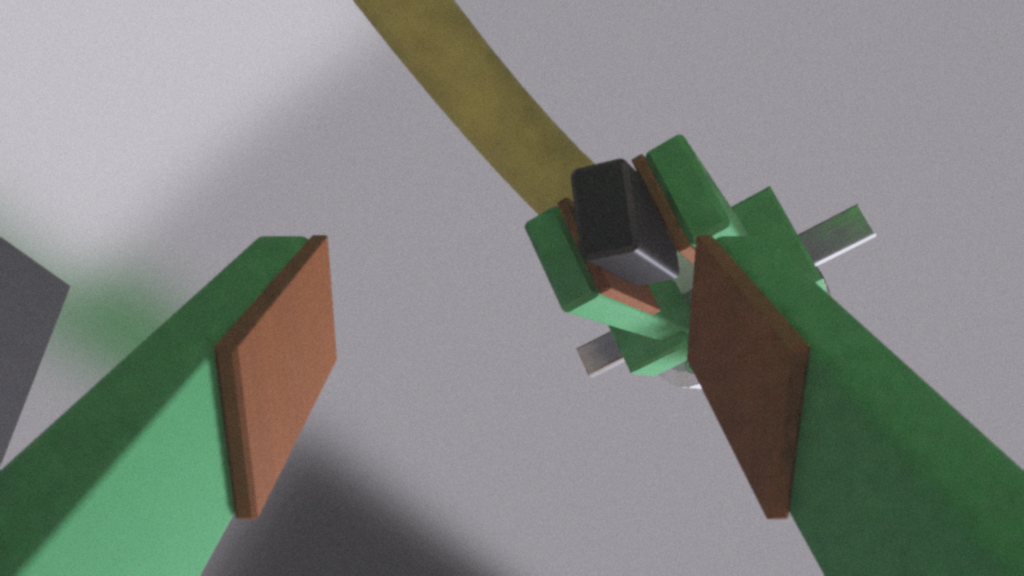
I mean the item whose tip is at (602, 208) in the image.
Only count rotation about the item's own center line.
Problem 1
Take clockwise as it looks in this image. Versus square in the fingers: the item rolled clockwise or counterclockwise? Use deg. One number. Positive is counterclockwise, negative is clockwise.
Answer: -18
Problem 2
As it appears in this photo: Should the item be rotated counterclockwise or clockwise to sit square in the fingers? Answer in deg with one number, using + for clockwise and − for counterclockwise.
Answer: -18
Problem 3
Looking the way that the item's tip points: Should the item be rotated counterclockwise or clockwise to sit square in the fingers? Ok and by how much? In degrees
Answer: Clockwise, 18°
